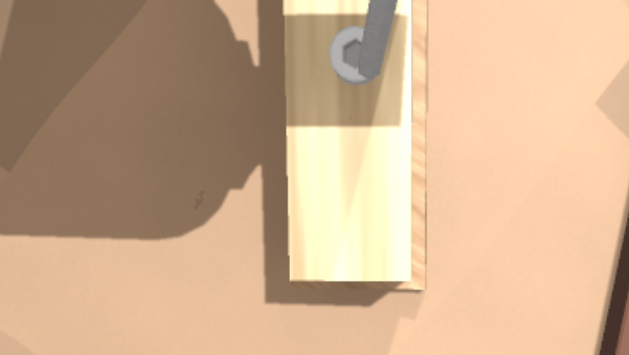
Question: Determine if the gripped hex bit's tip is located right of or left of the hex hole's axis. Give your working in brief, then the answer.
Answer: Leading end at (368, 68), hex hole at (355, 53)
Gap along the axis ≈ 14.9 mm
Pushed straight in, it lands at (372, 79)
Its miss has a component of 17.1 px right
Scale that way ≈ 5.3 px/mm
Offset = 17.1 / 5.3 = 3.2 mm
Answer: right

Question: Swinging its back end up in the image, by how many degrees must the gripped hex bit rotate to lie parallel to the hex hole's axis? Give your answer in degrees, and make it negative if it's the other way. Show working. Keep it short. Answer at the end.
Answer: Leading end at (368, 68)
20 mm back along its center line: (379, 18)
If it were straight, that would be at (362, 49)
The difference has a component of 32.3 px up in the image
At about 6.73 px/mm, that's 32.3 / 6.73 = 4.8 mm
Its back end leans asin(4.8 / 20) = 14° that way, so its leading end points down in the image
Answer: -14

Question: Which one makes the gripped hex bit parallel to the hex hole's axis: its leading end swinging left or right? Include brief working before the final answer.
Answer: Leading end at (368, 68)
20 mm back along its center line: (379, 18)
If it were straight, that would be at (362, 49)
The difference has a component of 17.0 px right
At about 6.3 px/mm, that's 17.0 / 6.3 = 2.7 mm
Its back end leans asin(2.7 / 20) = 8° that way, so its leading end points left
Answer: right

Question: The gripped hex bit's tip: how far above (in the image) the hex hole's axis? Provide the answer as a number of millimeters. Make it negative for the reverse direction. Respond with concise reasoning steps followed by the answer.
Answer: Leading end at (368, 68), hex hole at (355, 53)
Gap along the axis ≈ 14.9 mm
Pushed straight in, it lands at (372, 79)
Its miss has a component of 26.4 px down in the image
Scale that way ≈ 5.62 px/mm
Offset = 26.4 / 5.62 = 4.7 mm
Answer: -4.7
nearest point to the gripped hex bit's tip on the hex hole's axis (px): (350, 39)
